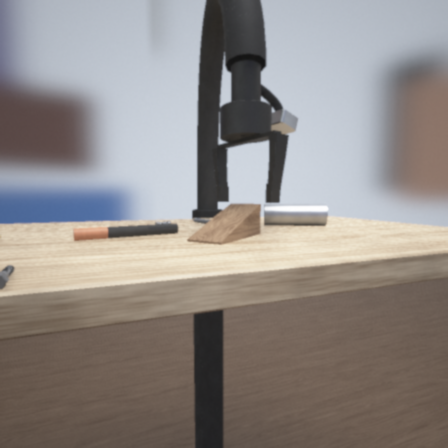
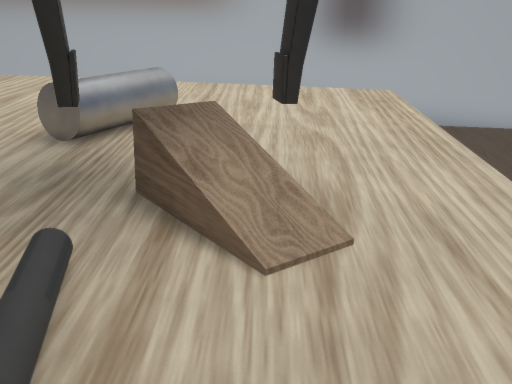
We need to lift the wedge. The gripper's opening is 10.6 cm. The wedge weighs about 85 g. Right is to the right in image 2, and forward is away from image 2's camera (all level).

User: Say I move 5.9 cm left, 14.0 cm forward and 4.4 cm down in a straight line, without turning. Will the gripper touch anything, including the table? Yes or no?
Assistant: Yes
